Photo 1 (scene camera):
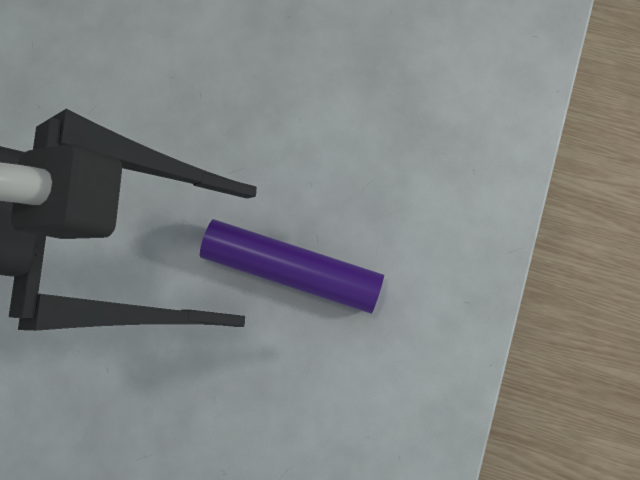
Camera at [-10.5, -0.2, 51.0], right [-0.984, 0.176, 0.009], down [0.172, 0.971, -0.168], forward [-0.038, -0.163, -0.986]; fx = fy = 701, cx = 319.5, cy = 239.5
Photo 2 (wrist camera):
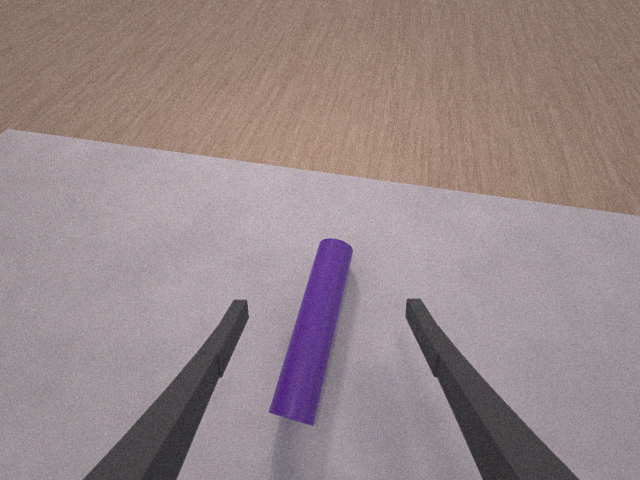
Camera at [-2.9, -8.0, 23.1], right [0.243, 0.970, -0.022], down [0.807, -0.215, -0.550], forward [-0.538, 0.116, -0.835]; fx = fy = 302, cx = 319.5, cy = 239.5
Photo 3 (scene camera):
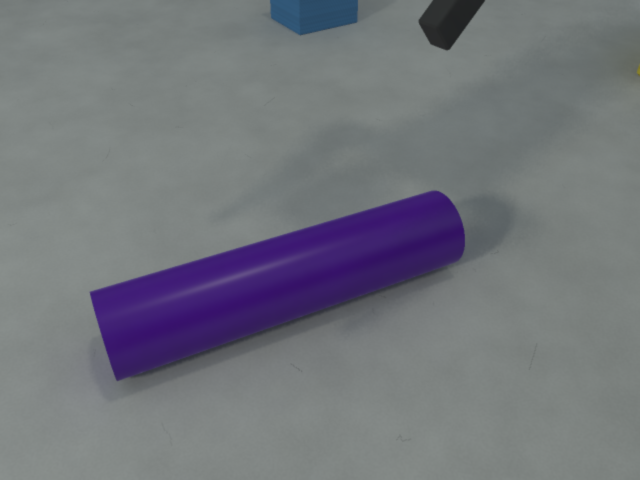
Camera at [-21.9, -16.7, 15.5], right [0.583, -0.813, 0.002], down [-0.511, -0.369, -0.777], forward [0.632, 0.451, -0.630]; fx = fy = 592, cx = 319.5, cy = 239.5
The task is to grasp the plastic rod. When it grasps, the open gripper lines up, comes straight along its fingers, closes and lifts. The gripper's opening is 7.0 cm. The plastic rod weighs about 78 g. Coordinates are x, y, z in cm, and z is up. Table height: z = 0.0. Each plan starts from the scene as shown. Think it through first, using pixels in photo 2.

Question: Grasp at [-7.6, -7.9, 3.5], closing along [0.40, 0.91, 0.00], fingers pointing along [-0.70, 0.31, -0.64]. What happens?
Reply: Open fingertips: [256, 342] and [365, 360]
Their height above the table: 3.5 cm
Way in: clear.
Between the pads: nothing. They close 0.3 cm to the side of it.
Answer: The fingers miss it, and close on air.

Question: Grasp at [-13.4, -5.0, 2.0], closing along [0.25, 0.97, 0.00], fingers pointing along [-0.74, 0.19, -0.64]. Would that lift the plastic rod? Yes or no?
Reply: Open fingertips: [286, 272] and [375, 271]
Their height above the table: 2.0 cm
Way in: clear.
The fingers overlap it by 1.9 cm from their tips.
Width at the pads: 2.9 cm
Once gripped, the pads press on it about 20° from head-on.
Weight: about 78 g
Center of mass: [316, 320]
The pads can hold that.
Answer: Yes

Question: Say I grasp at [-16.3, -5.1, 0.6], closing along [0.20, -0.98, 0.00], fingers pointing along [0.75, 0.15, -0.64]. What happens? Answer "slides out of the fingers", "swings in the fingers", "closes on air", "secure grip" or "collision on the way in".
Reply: Open fingertips: [283, 266] and [355, 236]
Their height above the table: 0.6 cm
Way in: clear.
The fingers overlap it by 0.4 cm from their tips.
They meet a corner or a slope.
That's too steep for friction to hold.
Answer: slides out of the fingers
